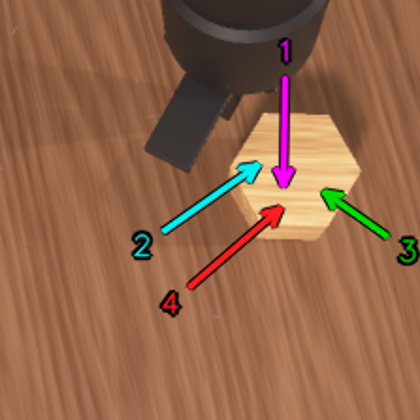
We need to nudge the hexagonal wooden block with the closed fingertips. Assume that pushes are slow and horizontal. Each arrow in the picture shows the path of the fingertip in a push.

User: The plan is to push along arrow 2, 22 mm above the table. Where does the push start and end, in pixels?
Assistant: From [164, 230] to [257, 165]

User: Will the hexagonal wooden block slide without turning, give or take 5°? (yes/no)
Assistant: no
